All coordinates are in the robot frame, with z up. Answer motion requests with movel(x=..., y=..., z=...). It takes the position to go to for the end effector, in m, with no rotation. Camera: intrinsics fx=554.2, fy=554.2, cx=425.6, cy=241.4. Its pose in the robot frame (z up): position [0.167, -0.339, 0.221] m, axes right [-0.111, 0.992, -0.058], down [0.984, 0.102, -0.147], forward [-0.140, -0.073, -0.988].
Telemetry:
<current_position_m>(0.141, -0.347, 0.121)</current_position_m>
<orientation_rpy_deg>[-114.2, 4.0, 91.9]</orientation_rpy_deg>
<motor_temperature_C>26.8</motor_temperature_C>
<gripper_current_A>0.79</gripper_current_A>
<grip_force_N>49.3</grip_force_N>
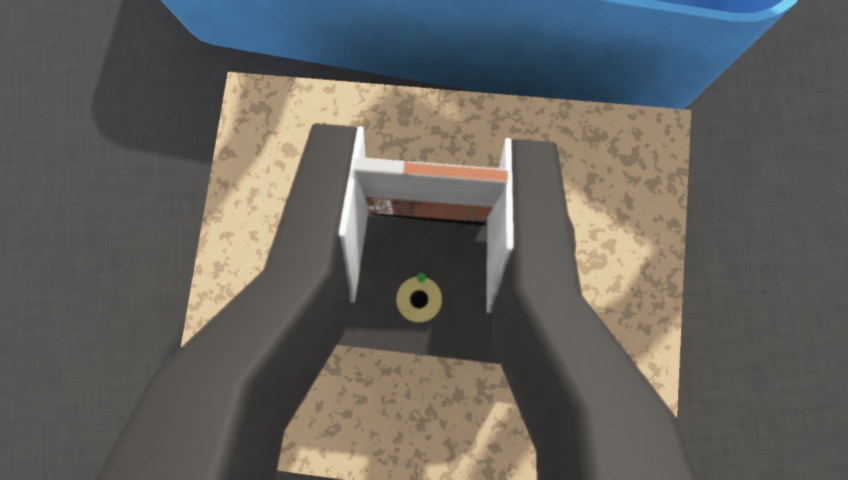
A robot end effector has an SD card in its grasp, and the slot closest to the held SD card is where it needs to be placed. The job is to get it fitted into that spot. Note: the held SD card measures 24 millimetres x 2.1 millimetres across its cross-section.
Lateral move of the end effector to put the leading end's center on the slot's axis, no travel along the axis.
movel(x=0.141, y=-0.347, z=0.121)
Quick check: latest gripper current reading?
0.79 A
